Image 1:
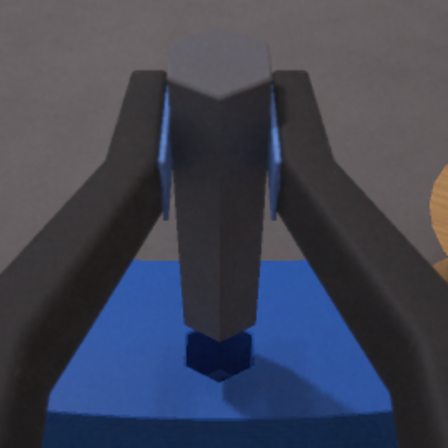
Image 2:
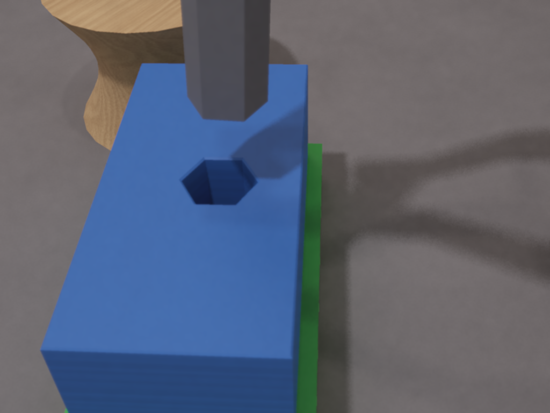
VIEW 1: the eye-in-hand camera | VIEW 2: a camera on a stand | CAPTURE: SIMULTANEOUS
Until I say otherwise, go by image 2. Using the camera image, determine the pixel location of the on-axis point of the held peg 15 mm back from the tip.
(226, 52)
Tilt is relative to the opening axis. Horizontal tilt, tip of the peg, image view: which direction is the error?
Left
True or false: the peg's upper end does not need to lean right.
true
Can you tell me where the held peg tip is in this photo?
(227, 100)
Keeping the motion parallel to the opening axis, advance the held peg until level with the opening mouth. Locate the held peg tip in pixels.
(235, 180)
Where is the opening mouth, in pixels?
(219, 180)
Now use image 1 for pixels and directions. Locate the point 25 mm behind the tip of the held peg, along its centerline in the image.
(219, 255)
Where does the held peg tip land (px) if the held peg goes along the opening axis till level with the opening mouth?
(219, 362)
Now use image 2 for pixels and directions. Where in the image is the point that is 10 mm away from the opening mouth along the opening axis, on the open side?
(216, 154)
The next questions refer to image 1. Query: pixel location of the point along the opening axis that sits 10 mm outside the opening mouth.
(219, 332)
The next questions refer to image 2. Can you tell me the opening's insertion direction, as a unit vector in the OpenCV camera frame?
[0.03, 0.72, 0.69]
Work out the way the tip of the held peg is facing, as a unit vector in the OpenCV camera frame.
[-0.03, 0.72, 0.70]
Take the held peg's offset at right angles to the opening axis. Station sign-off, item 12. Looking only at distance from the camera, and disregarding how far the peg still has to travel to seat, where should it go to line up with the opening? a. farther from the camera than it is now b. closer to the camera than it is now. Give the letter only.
a
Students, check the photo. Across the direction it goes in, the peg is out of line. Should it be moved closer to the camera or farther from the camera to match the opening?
Farther
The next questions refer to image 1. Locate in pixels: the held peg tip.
(219, 308)
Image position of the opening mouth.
(219, 349)
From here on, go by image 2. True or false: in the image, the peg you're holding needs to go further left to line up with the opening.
True
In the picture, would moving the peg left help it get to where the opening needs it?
Yes
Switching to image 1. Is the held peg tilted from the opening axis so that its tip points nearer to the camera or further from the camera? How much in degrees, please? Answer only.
Further, 3°
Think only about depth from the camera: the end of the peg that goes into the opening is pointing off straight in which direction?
Away from the camera
